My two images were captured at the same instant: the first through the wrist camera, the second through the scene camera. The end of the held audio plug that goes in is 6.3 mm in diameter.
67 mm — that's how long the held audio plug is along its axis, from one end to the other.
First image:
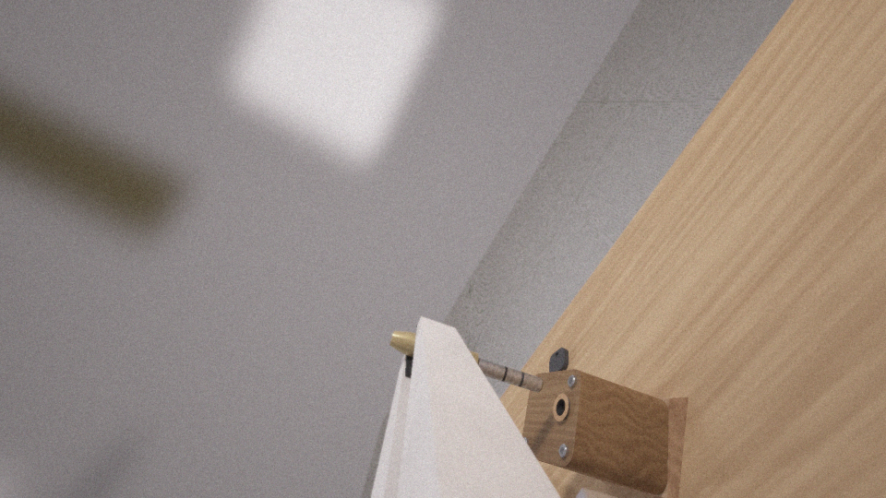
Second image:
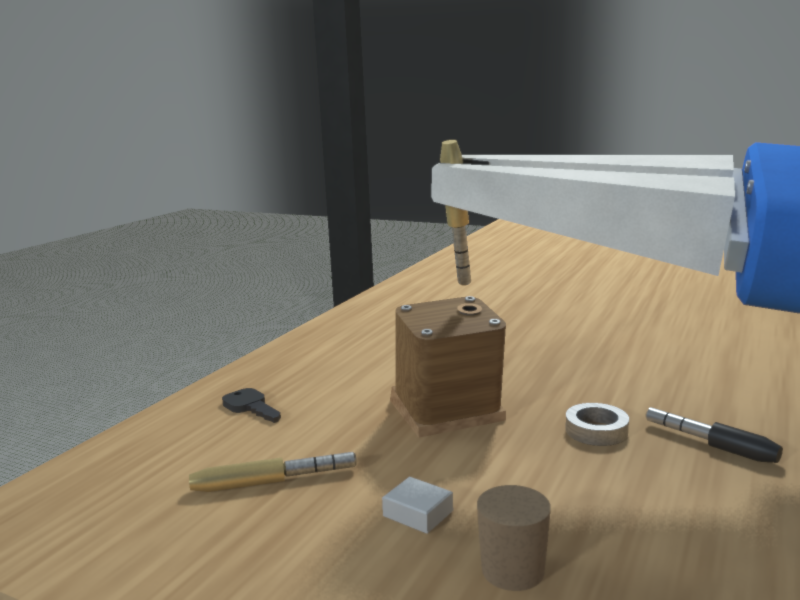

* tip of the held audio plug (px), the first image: (541, 385)
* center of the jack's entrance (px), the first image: (560, 407)
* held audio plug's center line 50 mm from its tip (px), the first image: (430, 350)
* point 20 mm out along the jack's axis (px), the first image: (518, 393)
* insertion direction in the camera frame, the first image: [0.92, 0.36, 0.15]
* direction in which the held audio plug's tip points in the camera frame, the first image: [0.95, 0.31, 0.02]
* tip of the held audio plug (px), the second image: (464, 283)
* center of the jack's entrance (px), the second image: (469, 308)
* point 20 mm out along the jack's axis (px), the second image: (471, 268)
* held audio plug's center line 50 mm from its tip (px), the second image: (453, 180)
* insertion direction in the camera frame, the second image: [0.00, 0.92, 0.40]
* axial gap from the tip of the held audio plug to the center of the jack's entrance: 10 mm
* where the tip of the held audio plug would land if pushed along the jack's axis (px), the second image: (464, 303)
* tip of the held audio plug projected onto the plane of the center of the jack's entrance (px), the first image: (562, 392)
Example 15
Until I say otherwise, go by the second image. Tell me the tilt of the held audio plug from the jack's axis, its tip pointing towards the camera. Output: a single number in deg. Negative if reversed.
-3
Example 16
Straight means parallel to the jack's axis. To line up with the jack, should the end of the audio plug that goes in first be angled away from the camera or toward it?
toward
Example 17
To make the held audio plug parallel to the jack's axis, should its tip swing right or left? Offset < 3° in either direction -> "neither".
left
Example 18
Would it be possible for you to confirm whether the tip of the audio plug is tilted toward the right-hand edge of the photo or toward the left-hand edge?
It is tilted toward the right-hand edge.
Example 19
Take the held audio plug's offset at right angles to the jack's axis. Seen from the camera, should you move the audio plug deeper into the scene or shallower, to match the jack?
Shallower
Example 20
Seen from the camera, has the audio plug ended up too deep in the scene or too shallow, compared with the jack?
Too deep
